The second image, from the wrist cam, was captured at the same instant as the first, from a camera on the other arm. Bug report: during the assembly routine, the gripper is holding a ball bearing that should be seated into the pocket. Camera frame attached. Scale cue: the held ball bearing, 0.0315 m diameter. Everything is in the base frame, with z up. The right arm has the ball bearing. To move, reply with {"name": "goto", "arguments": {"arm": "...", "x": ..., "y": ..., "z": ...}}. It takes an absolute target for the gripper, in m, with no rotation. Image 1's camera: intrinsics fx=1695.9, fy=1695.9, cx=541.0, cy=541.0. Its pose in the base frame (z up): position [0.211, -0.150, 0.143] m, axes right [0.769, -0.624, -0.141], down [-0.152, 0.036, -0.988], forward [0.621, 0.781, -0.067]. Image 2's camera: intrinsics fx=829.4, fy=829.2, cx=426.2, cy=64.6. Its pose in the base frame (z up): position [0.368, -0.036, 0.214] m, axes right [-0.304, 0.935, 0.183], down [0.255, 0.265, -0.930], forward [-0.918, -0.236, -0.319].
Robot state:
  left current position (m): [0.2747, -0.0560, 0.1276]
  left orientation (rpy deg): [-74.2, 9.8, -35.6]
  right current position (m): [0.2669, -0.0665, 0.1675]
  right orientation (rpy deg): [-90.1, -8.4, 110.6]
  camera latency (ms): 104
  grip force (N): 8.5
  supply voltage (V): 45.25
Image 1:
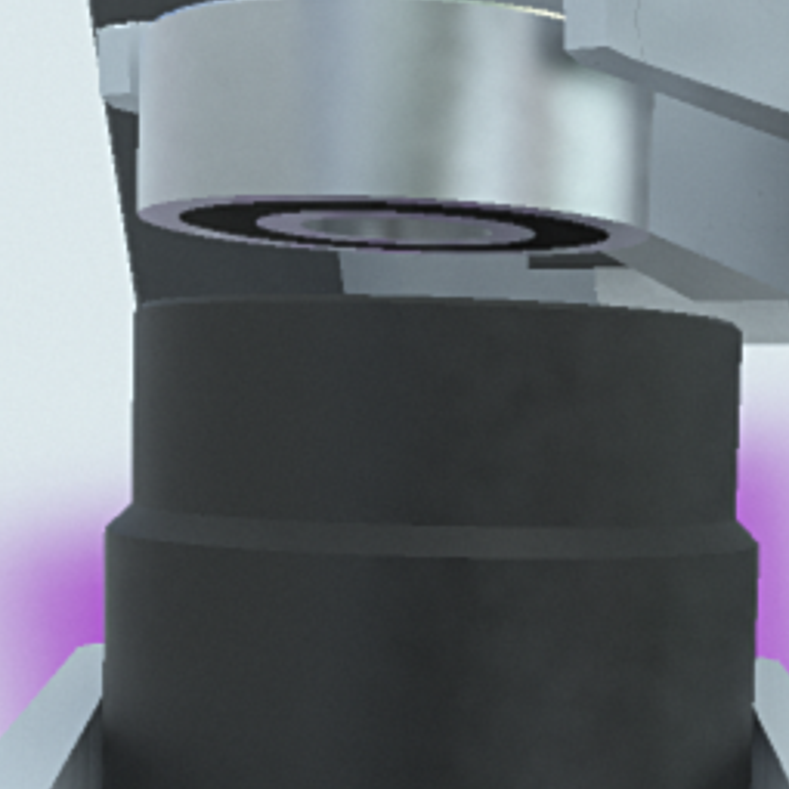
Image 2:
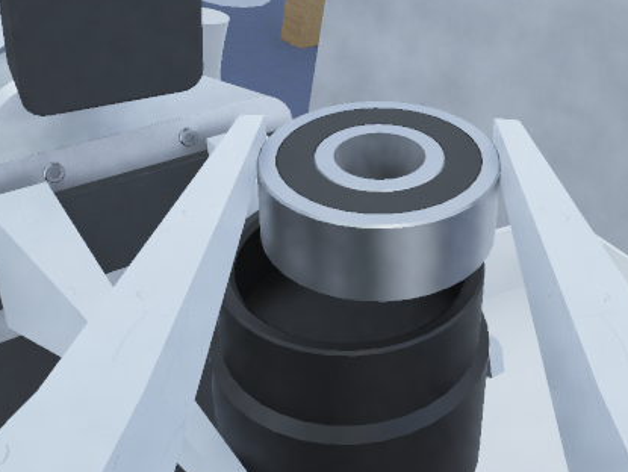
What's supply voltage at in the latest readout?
45.25 V
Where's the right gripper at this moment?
[0.2669, -0.0665, 0.1675]
